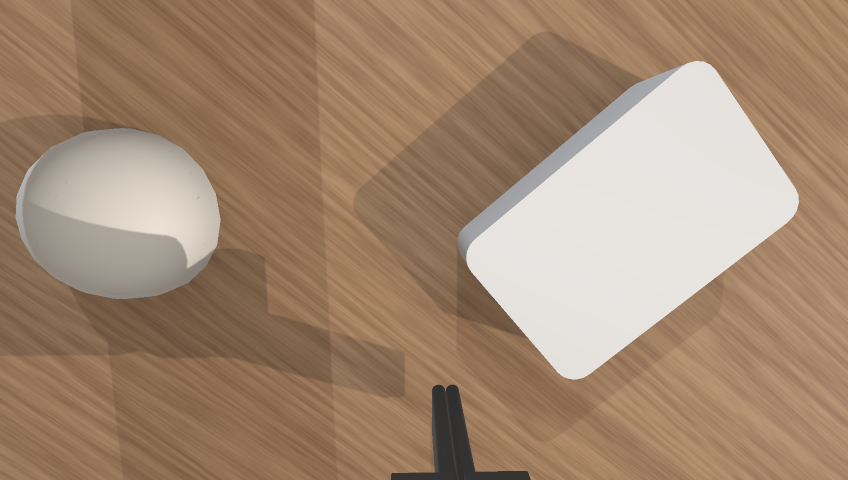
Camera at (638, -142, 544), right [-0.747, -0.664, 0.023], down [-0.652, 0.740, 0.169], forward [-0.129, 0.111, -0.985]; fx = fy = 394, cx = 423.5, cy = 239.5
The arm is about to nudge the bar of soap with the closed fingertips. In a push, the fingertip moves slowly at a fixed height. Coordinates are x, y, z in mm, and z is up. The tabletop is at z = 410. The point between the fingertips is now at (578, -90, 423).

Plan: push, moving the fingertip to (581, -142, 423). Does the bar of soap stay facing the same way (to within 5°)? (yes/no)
yes

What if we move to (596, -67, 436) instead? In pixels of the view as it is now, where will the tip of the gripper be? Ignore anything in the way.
(354, 453)

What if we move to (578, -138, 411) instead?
(532, 296)

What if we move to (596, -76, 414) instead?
(379, 392)
